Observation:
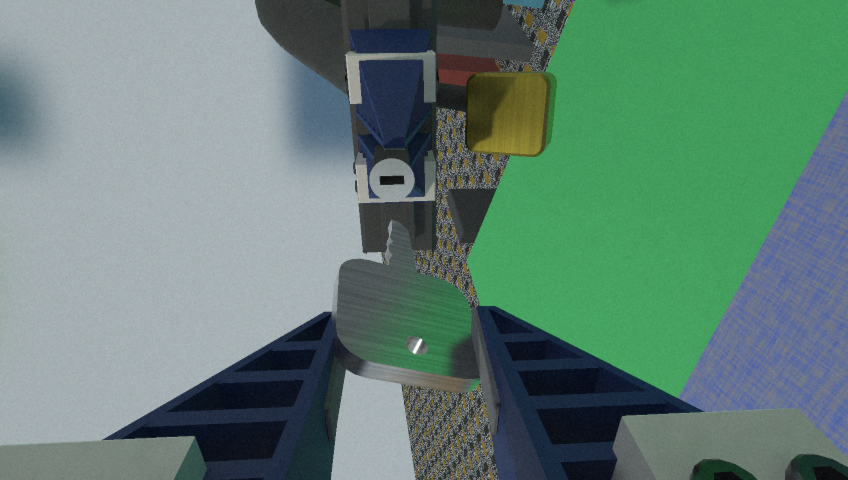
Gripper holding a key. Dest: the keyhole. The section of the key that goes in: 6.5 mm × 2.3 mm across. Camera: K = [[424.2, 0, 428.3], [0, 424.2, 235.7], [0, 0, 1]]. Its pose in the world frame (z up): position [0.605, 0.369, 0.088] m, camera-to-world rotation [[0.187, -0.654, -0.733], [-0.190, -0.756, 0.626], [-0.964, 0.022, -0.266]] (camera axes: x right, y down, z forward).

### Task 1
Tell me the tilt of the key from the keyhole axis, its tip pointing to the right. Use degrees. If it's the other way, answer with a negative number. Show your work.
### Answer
Tip at [393, 224]
30 mm back along its center line: [404, 301]
If it were straight, that would be at [393, 294]
The difference has a component of 11.2 px to the right
At about 5.28 px/mm, that's 11.2 / 5.28 = 2.1 mm
Its back end leans asin(2.1 / 30) = 4° that way, so its tip points to the left
So: -4
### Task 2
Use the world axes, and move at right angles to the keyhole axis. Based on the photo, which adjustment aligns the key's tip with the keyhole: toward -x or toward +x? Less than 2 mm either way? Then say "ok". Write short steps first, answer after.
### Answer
Move to the right ≈ -0.3 mm, along [0.13, -0.13, -0.98]
Move further from the camera ≈ -6.0 mm, along [-0.92, -0.37, -0.07]
x: -0.3 × 0.13 + -6.0 × -0.92 = 5.5 mm
So: +x
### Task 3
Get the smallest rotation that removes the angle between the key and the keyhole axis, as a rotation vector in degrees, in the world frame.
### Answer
[-4, -1, 3]
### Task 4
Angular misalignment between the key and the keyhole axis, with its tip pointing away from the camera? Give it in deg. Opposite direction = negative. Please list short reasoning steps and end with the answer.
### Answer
If it were straight, the key would be seen about 26° from end-on
It's seen about 30° from end-on
Its back end leans 30 - 26 = 4° further from the camera, so its tip points nearer to the camera
So: -4
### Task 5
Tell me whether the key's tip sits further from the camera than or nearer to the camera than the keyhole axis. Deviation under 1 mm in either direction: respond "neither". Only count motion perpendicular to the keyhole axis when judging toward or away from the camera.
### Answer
further
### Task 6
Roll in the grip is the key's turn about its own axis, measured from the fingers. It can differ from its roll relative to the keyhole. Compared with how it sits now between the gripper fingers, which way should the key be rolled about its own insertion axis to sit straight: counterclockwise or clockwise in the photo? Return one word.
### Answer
counterclockwise
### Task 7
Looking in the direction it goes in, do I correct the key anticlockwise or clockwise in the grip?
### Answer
anticlockwise
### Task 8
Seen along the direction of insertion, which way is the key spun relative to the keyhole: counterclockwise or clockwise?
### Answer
It's spun clockwise.
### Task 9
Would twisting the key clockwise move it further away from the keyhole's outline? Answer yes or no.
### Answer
Yes
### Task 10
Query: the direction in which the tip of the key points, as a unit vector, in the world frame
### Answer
[-0.31, 0.95, -0.10]
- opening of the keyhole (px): [391, 180]
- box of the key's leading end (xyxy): [388, 219, 398, 229]
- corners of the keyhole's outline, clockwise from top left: [379, 176], [404, 175], [404, 184], [379, 185]
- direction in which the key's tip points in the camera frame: [-0.14, -0.51, 0.85]
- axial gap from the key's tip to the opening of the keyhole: 15.8 mm
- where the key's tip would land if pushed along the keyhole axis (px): [393, 200]
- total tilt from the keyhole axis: 5°
